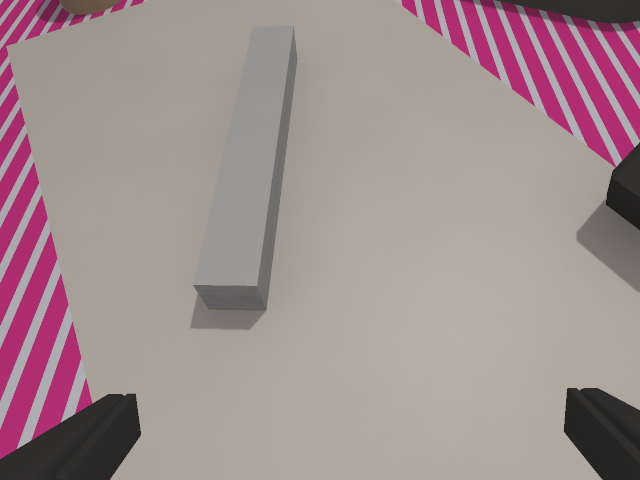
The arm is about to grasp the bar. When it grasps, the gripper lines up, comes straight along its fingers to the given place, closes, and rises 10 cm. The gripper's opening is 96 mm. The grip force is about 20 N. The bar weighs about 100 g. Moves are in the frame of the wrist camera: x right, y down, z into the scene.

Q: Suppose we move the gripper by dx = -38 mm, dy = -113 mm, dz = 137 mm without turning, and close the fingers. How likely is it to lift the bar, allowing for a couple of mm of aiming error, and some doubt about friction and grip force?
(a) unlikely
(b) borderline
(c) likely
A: b
